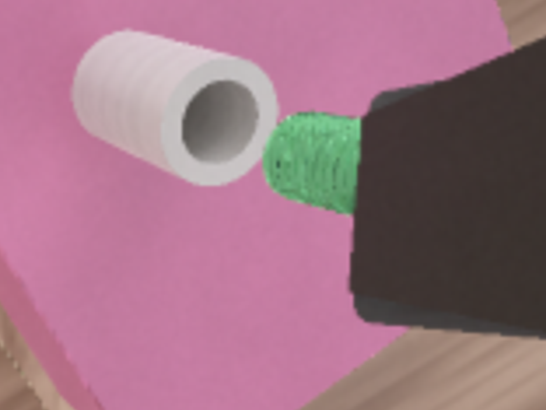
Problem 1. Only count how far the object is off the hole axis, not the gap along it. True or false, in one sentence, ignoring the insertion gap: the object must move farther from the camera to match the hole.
True, it must move farther from the camera.
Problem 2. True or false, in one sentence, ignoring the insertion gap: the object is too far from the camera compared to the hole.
False, it is not too far from the camera.
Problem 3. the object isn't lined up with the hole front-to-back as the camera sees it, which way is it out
forward, toward the camera
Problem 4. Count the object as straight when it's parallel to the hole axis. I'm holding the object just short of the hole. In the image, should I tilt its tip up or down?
Up
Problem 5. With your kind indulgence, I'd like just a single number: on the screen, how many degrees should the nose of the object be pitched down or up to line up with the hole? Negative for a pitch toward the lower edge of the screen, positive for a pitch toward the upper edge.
+5.3°
